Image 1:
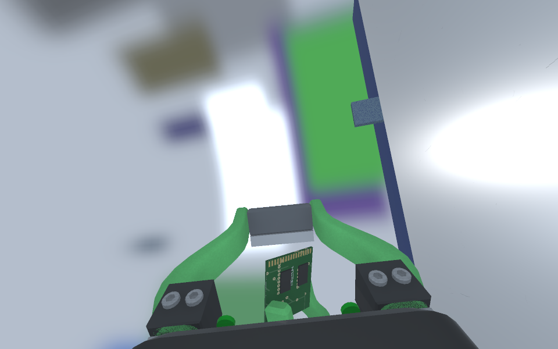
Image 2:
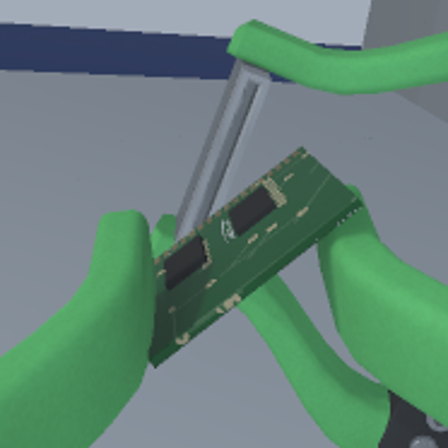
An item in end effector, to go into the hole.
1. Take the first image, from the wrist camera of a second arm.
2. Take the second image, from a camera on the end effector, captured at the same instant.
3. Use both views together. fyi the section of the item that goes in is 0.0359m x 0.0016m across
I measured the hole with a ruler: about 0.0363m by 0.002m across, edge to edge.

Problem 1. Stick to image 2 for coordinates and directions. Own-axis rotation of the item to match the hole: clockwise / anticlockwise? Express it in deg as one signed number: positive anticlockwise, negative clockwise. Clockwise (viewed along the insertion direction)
33

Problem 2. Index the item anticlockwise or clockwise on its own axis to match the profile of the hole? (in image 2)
Anticlockwise

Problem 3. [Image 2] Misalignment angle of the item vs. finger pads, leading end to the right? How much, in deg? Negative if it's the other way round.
-4

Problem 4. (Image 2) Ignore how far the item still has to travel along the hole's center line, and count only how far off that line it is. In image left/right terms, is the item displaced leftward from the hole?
No

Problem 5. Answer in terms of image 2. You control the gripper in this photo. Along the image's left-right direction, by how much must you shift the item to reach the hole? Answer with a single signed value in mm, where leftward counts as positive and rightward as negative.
+1 mm

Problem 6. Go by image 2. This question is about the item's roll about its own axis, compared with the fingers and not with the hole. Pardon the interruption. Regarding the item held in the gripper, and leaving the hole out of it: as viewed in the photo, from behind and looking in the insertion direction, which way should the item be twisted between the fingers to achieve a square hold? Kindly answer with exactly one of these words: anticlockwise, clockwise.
clockwise

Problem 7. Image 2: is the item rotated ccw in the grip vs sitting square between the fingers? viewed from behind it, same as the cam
yes

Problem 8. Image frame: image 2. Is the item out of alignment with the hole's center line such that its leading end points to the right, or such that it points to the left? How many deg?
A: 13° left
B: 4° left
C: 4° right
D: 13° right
B

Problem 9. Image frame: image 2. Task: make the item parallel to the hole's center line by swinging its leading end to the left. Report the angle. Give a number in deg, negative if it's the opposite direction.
-4

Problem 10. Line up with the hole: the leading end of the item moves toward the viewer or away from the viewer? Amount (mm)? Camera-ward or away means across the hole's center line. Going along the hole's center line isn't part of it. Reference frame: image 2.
Toward, 5 mm

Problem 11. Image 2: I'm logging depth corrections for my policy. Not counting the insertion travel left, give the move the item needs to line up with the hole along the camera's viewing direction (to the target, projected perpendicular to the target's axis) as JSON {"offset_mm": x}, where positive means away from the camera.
{"offset_mm": -5}

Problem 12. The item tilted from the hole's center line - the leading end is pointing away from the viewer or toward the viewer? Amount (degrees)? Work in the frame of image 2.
Away, 7°
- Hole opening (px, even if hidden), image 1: (282,241)
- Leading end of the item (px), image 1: (290,253)
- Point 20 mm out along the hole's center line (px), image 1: (285,269)
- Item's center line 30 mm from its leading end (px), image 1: (288,295)
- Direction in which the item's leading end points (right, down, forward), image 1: [0.03, -0.99, -0.16]
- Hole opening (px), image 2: (221,170)
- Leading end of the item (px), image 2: (227,207)
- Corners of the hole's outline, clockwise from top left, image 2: (249,82), (259,85), (193,255), (184,252)
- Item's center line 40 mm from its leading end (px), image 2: (252,270)
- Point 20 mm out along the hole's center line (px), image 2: (223,205)
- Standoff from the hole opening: 7 mm
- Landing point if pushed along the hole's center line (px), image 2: (227,196)
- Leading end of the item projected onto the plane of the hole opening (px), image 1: (289,243)
